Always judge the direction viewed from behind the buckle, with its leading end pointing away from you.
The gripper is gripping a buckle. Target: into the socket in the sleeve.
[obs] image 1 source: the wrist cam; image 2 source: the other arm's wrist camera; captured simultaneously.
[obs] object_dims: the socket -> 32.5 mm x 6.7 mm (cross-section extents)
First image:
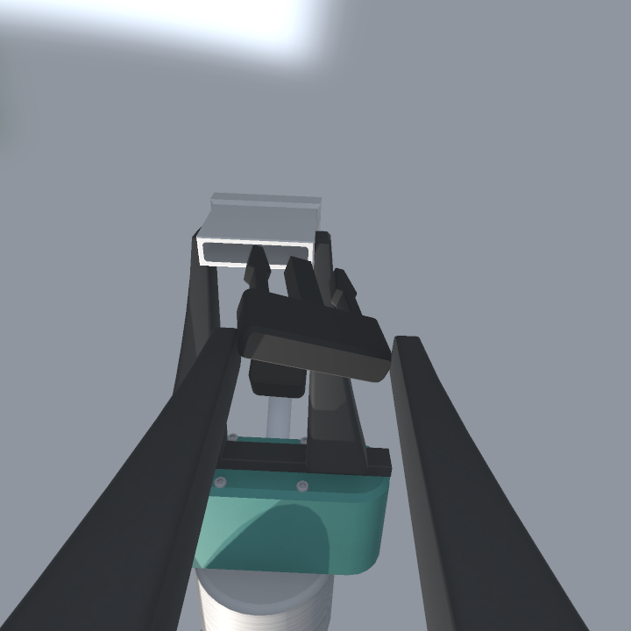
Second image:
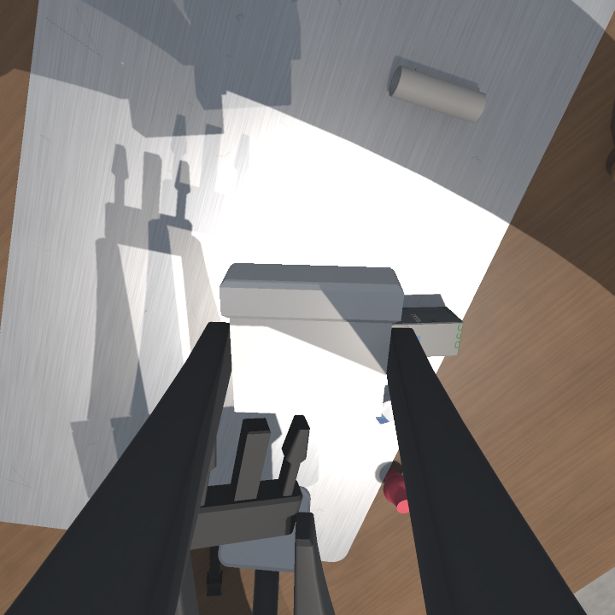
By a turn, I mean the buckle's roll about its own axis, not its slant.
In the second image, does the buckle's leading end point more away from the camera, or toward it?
Toward

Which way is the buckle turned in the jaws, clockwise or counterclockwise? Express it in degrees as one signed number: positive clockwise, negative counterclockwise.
+20

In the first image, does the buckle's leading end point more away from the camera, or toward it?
Away
